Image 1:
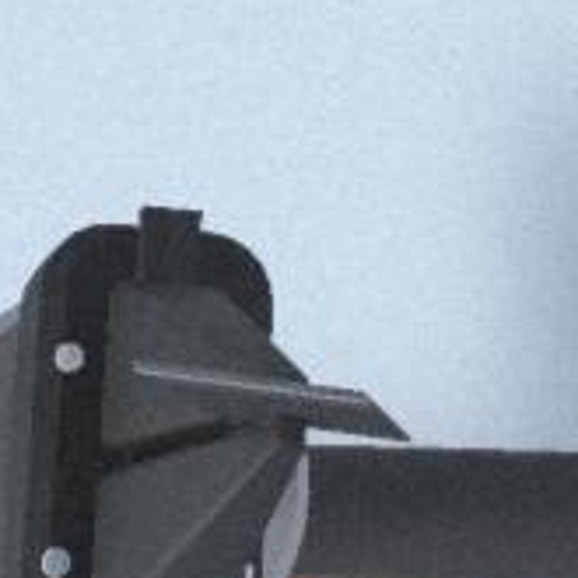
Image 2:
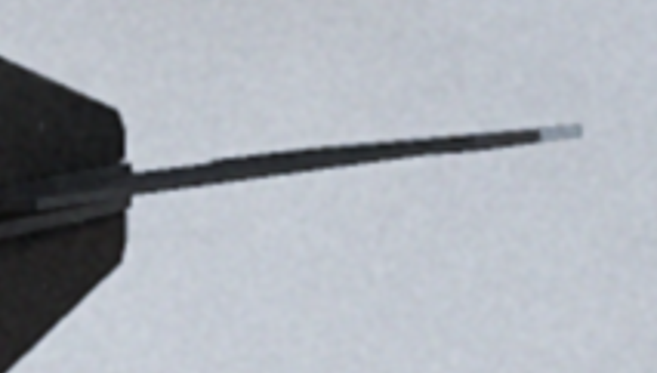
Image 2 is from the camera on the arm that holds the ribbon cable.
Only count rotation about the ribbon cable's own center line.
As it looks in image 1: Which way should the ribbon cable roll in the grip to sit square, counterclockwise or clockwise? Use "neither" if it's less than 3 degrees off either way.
Counterclockwise
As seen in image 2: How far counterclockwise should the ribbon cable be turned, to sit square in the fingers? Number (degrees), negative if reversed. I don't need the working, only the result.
-6
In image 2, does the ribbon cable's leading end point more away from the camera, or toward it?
Away
